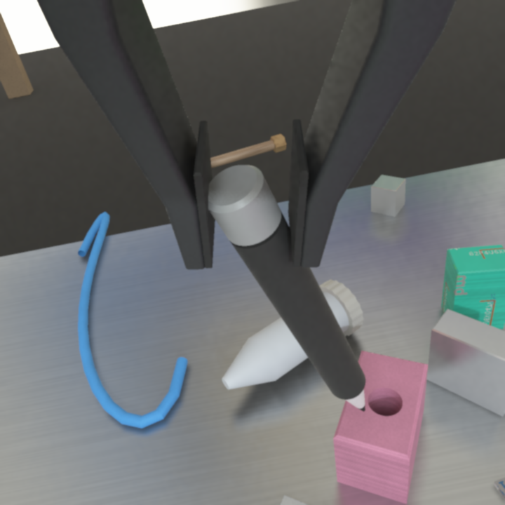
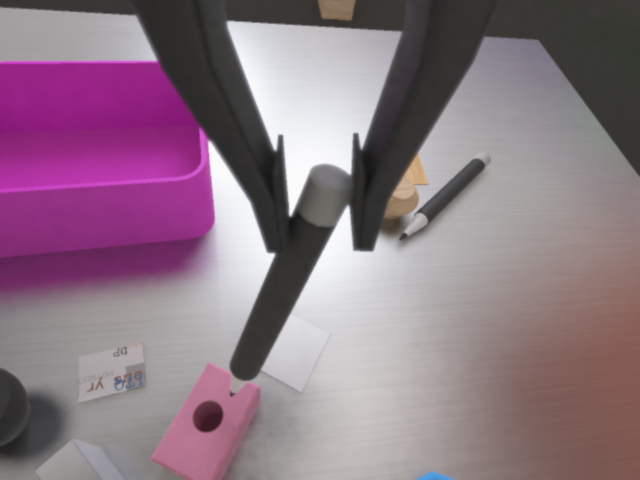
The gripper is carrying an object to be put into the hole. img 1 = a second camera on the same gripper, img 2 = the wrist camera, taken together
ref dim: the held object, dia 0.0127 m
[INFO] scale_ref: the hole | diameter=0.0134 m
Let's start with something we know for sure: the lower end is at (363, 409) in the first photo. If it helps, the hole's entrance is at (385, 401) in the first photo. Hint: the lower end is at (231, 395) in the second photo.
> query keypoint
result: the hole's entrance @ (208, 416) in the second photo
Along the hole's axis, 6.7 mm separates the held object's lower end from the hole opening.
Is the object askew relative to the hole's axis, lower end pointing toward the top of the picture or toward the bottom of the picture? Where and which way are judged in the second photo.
down
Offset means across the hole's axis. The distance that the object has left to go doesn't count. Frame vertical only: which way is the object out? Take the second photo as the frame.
Toward the top
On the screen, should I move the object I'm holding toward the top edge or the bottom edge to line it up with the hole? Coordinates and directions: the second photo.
bottom
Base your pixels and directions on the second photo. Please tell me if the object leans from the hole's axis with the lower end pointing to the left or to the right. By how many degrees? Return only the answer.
left, 13°
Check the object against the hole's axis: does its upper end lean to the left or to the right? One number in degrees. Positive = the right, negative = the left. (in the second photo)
13
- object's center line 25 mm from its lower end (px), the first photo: (348, 383)
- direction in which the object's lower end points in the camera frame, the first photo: [0.37, 0.59, 0.72]
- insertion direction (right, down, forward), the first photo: [0.15, 0.79, 0.59]
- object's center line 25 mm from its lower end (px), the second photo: (244, 368)
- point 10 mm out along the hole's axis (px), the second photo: (205, 412)
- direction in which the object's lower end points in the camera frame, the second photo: [-0.35, 0.69, 0.63]
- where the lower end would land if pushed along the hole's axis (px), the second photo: (232, 398)
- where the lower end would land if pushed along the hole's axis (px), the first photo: (363, 420)
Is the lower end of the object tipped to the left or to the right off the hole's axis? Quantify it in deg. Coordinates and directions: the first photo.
right, 11°
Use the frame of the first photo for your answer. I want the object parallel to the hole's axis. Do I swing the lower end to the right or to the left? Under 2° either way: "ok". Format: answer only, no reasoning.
left
